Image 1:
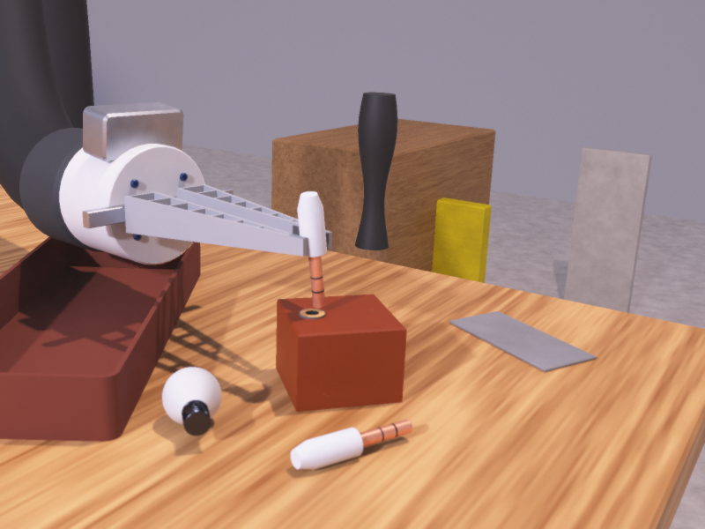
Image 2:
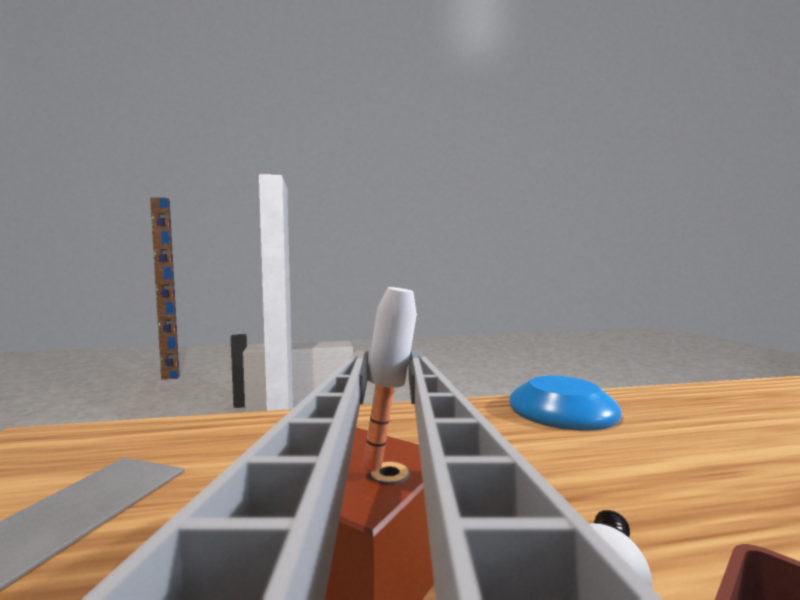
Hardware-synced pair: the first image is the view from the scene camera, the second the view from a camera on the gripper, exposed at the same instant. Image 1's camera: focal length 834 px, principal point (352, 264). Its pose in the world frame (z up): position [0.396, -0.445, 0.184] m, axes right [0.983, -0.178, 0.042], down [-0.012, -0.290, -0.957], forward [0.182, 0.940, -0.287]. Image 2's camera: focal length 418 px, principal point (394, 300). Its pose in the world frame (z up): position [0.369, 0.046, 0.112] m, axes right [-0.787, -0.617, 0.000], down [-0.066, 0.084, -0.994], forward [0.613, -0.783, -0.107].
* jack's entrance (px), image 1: (312, 312)
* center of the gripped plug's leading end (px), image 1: (319, 307)
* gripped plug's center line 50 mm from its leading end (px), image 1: (310, 213)
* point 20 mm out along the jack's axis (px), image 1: (313, 274)
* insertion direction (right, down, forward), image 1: [-0.04, 0.96, 0.29]
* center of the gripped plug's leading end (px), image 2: (371, 467)
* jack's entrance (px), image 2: (389, 471)
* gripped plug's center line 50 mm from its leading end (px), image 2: (395, 320)
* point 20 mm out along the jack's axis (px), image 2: (389, 413)
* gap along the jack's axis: 1.6 mm
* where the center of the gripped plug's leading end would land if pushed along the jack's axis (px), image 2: (371, 472)
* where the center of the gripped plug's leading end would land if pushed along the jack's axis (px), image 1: (319, 309)
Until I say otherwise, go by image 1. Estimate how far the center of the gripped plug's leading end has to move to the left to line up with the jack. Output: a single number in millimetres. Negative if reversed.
+3.5
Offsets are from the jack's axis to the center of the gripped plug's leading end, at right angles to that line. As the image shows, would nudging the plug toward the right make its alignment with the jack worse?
Yes
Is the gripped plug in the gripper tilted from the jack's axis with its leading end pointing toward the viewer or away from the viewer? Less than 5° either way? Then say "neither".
away
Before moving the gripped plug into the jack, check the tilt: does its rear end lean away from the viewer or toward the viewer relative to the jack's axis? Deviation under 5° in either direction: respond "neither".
toward
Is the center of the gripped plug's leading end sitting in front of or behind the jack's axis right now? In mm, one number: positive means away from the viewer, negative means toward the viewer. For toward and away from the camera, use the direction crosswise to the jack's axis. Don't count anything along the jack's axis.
+4.7
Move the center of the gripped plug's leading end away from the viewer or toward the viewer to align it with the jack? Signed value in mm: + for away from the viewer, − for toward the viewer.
-4.7
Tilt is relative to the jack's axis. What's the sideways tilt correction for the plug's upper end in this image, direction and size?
Right, 6°
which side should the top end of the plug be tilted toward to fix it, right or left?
right
